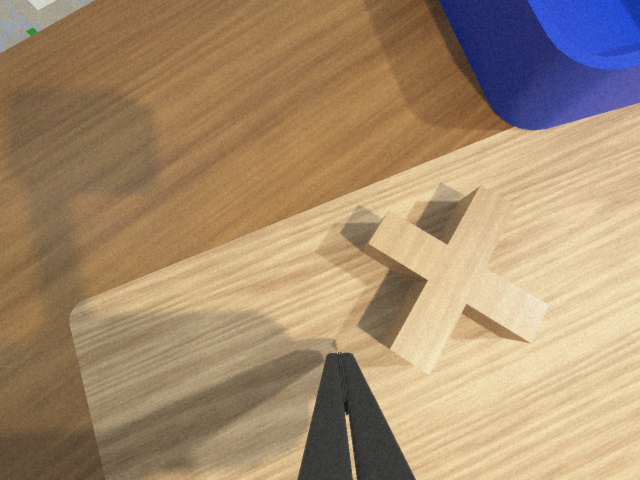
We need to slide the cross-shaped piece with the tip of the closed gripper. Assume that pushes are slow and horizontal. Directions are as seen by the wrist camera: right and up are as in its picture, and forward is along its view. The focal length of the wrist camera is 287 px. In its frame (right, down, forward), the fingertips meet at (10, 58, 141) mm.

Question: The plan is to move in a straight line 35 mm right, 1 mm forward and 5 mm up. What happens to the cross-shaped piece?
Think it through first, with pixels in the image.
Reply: The push goes from (339, 357) to (410, 347).
In the image, it goes mostly right.
The center of mass is at (446, 275).
The push's line passes below the center of mass.
Pushing right, below the center of mass, turns it counterclockwise.
Answer: It slides, and turns counterclockwise by about 15° (seen from above).
